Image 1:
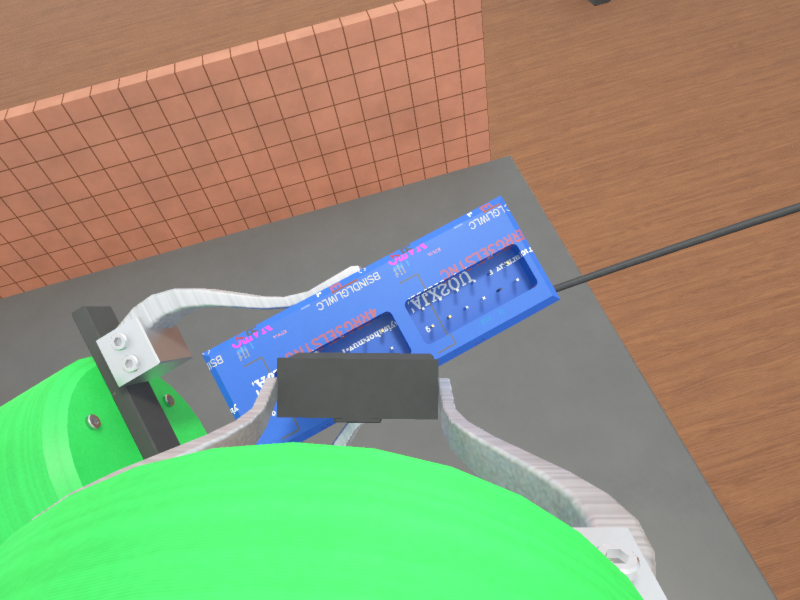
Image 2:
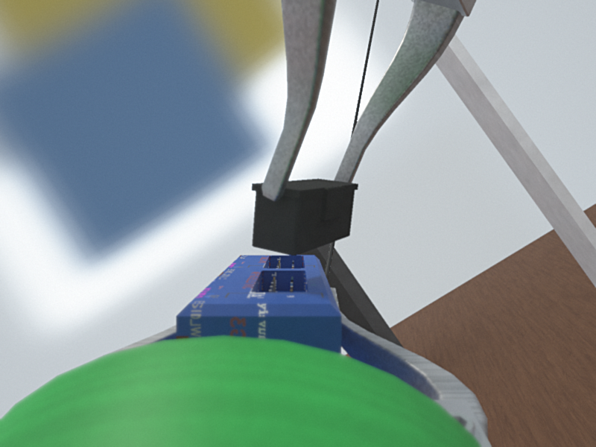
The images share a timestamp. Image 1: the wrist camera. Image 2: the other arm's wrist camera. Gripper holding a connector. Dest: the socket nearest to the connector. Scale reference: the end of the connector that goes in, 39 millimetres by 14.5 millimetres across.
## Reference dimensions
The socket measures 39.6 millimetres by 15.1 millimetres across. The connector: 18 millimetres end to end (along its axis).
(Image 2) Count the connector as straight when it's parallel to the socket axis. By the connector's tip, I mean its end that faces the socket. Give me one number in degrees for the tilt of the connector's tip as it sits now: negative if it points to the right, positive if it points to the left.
+5°
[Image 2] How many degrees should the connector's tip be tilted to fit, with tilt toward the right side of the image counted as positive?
5°
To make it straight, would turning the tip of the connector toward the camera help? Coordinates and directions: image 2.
Yes
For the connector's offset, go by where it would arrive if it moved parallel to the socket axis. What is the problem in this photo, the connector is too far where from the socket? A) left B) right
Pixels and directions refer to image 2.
B
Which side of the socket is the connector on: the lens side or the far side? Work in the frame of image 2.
the far side
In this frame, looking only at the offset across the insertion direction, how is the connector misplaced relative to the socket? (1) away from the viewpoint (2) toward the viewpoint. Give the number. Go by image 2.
1
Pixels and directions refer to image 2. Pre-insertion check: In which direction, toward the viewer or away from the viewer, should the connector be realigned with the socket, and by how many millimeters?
Toward the viewer, 3.4 mm
